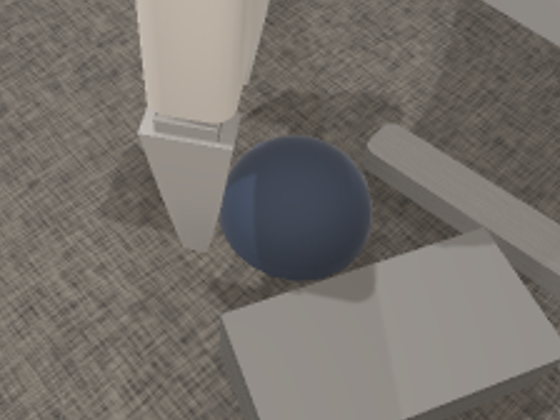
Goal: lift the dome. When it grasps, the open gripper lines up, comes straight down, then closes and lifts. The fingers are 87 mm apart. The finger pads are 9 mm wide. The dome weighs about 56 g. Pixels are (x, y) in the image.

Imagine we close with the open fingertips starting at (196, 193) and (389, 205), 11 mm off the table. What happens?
It's held firmly, and lifts cleanly.
